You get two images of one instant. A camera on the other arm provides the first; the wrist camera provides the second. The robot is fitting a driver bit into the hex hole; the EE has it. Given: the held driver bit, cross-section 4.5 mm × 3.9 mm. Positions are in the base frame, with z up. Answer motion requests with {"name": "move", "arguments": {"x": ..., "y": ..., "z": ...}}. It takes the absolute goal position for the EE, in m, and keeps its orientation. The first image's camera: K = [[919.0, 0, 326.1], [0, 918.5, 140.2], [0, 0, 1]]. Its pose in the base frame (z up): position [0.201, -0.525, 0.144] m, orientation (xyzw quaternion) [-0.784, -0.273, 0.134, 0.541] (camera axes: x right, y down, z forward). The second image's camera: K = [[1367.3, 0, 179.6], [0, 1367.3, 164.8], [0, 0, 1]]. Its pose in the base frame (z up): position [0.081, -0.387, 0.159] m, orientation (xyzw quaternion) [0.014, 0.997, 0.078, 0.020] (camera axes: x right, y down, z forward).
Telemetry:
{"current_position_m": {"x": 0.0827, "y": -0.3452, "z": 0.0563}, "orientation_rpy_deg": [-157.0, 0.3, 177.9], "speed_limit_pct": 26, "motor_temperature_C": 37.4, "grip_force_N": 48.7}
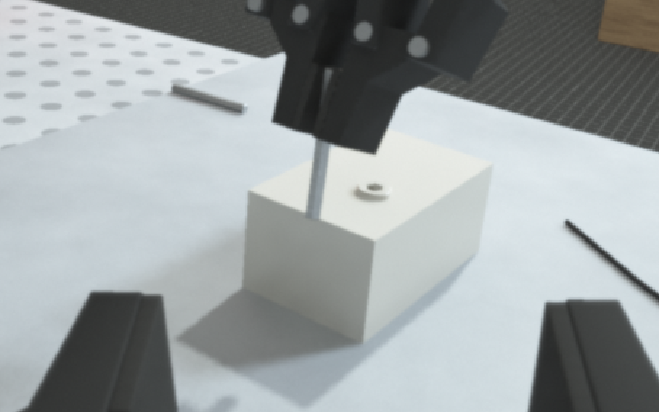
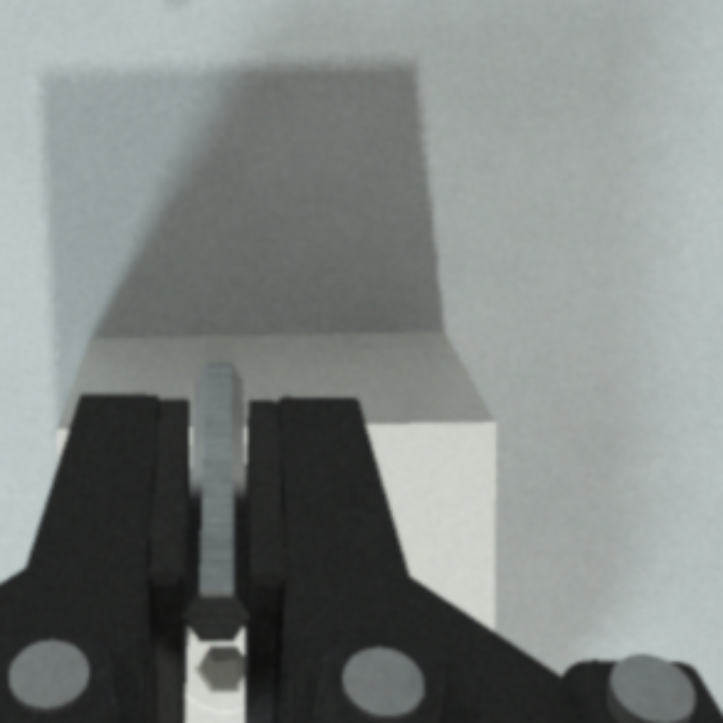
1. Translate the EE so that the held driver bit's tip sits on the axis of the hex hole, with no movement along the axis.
{"name": "move", "arguments": {"x": 0.0830, "y": -0.3154, "z": 0.0563}}
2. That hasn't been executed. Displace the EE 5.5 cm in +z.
{"name": "move", "arguments": {"x": 0.0827, "y": -0.3452, "z": 0.1113}}
